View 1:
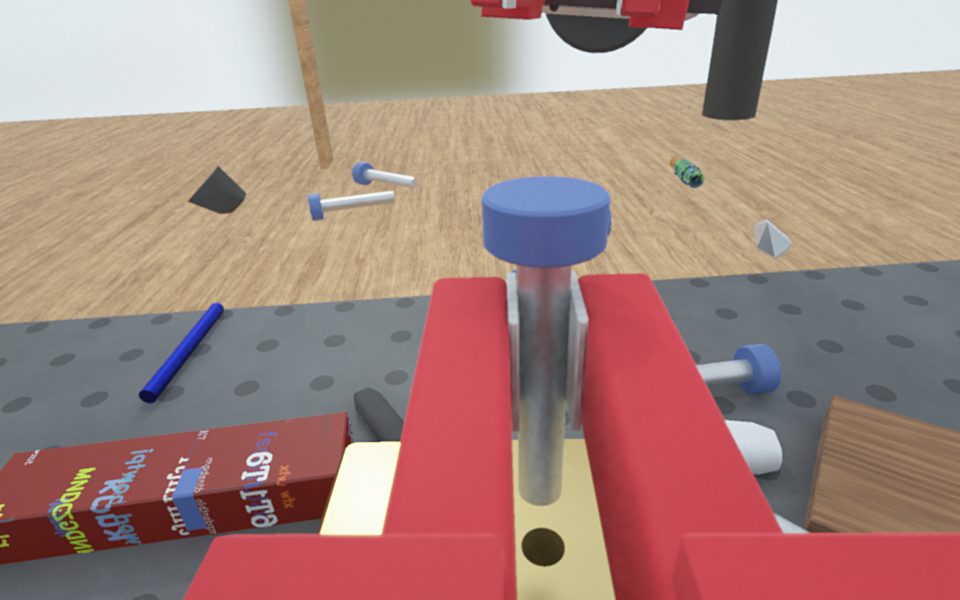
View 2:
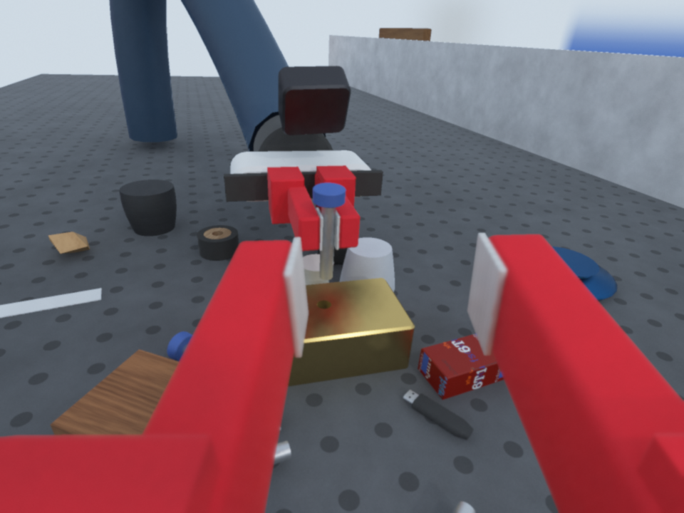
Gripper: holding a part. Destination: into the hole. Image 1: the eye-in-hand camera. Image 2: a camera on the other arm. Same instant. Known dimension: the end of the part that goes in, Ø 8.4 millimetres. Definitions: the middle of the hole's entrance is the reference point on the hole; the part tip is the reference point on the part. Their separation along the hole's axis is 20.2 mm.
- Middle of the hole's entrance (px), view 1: (543, 546)
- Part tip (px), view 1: (539, 488)
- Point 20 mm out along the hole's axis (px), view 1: (544, 481)
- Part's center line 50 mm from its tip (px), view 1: (544, 249)
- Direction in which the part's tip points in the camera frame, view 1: [0.04, 0.88, 0.46]
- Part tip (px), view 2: (326, 276)
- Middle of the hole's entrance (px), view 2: (324, 304)
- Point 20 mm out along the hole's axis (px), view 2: (324, 278)
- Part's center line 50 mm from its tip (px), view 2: (328, 203)
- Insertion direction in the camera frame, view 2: [-0.04, 0.88, 0.48]
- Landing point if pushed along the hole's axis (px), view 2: (325, 302)
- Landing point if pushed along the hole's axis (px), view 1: (538, 554)

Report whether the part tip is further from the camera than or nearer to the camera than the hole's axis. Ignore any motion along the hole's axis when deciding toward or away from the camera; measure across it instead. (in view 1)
Nearer

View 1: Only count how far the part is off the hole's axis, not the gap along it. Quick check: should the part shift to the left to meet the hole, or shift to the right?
It should shift to the right.

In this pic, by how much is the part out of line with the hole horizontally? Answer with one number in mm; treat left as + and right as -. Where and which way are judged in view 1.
+0.9 mm

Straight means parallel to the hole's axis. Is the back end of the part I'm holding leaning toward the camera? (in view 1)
No.

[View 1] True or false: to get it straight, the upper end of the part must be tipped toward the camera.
True
